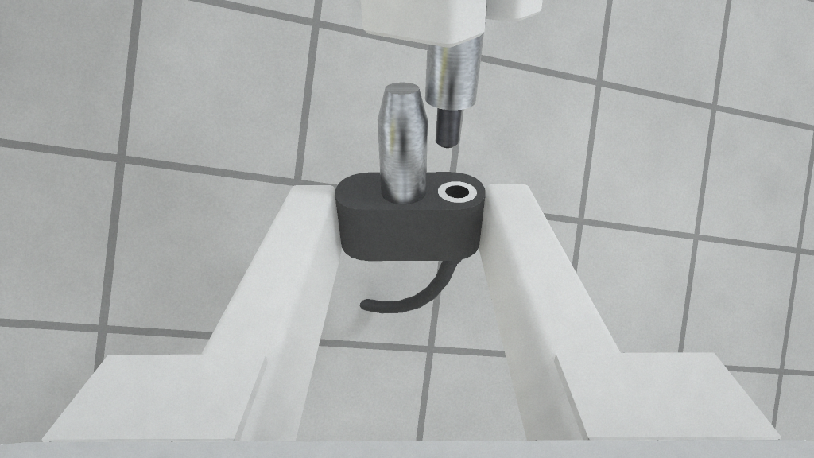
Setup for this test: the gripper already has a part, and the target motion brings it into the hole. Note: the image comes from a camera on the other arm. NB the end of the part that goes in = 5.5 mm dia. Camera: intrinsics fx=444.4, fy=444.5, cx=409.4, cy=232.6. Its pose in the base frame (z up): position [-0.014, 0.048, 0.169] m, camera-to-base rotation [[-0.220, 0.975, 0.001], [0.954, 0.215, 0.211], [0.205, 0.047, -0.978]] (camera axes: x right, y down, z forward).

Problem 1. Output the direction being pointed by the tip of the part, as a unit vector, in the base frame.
[0.76, 0.28, -0.59]

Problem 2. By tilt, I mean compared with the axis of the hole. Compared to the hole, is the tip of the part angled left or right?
Left.

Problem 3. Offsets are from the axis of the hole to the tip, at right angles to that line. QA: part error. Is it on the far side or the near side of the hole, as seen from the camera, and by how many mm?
Far side, 2.0 mm

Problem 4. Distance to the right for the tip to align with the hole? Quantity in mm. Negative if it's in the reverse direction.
+3.2

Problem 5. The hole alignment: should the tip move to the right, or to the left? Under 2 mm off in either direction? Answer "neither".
Right

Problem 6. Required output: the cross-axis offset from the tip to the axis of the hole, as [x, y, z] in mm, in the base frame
[0.7, 2.8, 2.5]

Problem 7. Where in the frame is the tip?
(446, 144)

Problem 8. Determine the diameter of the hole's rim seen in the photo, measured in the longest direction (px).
24 px

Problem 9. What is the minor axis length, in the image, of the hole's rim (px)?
13 px

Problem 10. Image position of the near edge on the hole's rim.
(456, 198)

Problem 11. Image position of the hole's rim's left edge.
(445, 191)

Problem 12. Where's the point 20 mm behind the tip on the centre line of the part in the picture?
(453, 57)

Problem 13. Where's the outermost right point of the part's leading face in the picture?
(454, 144)

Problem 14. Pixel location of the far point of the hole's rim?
(457, 185)

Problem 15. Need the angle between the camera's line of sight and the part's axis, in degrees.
62.2 degrees

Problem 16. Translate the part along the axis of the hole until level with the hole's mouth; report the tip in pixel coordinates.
(444, 186)
